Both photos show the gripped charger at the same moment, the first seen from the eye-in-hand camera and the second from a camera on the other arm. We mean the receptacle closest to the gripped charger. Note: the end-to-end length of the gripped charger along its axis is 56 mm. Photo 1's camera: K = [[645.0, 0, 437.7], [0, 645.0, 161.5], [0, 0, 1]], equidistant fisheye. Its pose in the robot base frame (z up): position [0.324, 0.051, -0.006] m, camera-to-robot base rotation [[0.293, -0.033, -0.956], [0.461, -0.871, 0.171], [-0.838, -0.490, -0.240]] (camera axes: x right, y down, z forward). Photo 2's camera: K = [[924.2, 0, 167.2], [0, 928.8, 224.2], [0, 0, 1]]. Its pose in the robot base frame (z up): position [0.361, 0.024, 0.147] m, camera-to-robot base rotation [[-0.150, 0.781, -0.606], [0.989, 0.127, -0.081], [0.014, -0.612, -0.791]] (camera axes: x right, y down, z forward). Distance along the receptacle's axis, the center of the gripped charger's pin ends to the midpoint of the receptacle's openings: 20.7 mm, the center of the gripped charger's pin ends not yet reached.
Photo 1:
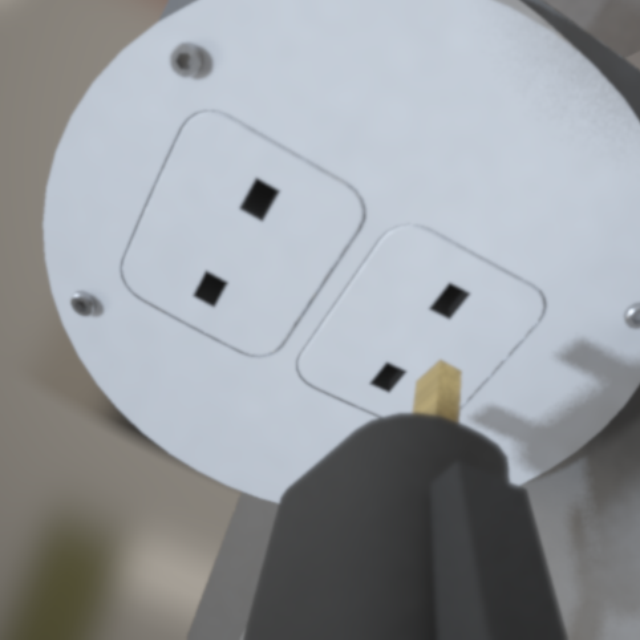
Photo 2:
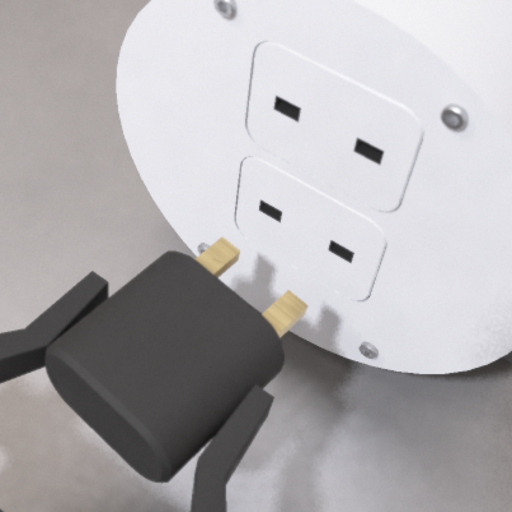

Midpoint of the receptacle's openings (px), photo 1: (417, 341)
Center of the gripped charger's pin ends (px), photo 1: (398, 409)
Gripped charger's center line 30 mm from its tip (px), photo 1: (375, 572)
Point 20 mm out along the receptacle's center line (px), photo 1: (419, 415)
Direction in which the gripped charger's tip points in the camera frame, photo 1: [0.06, -0.45, 0.89]
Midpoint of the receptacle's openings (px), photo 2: (305, 231)
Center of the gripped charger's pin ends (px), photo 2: (264, 273)
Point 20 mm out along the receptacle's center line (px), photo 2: (263, 280)
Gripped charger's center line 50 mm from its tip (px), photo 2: (121, 400)
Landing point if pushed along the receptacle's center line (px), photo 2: (307, 222)
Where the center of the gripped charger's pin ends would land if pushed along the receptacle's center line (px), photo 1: (399, 332)
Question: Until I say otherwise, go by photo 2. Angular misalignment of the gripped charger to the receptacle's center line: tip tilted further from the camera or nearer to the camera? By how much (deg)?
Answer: 0 deg
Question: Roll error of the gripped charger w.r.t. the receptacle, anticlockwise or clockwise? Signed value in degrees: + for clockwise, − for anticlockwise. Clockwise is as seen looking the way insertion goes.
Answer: +3
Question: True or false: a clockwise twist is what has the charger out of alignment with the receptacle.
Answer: True
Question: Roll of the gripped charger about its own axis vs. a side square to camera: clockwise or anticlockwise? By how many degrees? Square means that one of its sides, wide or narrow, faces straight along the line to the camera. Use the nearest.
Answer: Anticlockwise, 18 deg
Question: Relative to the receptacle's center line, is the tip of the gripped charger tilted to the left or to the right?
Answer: Right
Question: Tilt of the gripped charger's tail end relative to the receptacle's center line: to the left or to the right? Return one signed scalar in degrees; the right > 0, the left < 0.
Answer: -7
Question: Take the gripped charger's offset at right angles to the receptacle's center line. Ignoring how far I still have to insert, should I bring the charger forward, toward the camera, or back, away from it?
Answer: I should bring it back.
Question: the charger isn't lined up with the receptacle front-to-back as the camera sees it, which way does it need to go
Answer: back, away from the camera
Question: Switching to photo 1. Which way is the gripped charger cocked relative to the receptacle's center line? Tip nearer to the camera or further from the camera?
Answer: Nearer
